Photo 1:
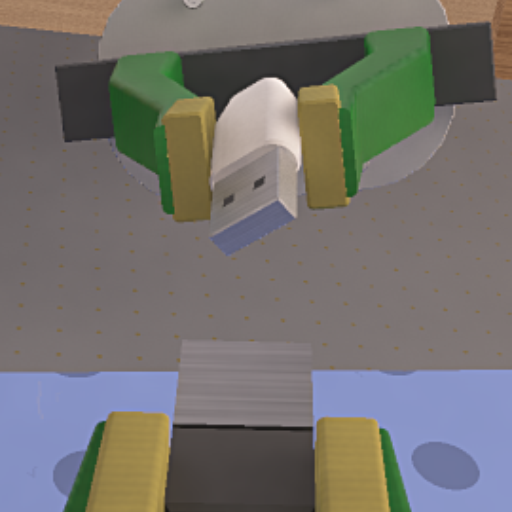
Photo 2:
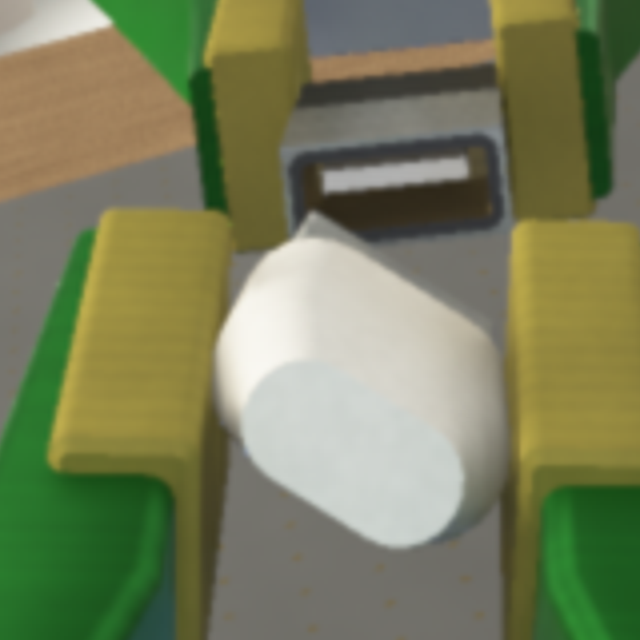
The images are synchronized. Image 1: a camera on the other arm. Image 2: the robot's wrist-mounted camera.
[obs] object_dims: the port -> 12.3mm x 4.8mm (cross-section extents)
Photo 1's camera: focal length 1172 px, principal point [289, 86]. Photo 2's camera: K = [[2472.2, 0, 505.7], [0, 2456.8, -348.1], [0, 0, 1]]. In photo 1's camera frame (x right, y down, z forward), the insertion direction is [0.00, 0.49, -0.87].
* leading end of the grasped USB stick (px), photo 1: [252, 228]
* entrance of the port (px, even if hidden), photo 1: [246, 365]
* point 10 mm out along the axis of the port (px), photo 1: [248, 309]
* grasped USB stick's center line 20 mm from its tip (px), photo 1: [256, 142]
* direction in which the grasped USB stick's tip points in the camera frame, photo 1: [0.00, 0.55, -0.84]
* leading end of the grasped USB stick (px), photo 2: [382, 300]
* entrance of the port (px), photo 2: [396, 190]
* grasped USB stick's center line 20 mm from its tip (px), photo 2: [365, 387]
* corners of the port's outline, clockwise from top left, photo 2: [300, 164], [485, 145], [492, 216], [308, 235]
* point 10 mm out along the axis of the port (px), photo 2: [392, 227]
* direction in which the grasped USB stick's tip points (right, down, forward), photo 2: [-0.01, 0.06, 1.00]
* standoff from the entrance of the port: 26.9 mm
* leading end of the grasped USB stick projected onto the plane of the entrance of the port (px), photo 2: [395, 190]
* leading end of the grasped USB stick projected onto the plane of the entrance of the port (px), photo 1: [246, 365]

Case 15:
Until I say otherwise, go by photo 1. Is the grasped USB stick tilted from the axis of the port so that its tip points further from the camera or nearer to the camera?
further

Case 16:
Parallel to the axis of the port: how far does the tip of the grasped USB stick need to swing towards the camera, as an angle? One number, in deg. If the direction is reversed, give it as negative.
4

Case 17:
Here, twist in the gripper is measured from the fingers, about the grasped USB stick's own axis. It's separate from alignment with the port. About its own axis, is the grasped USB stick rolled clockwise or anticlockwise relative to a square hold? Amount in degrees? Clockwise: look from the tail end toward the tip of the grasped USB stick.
clockwise, 30 deg

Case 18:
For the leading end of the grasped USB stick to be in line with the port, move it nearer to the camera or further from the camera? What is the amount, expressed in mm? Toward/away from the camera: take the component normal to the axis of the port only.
0.0 mm

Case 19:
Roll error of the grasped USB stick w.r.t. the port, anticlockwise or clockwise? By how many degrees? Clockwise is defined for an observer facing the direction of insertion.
clockwise, 38 deg

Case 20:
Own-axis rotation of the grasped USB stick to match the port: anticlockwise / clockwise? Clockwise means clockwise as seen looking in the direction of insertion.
anticlockwise
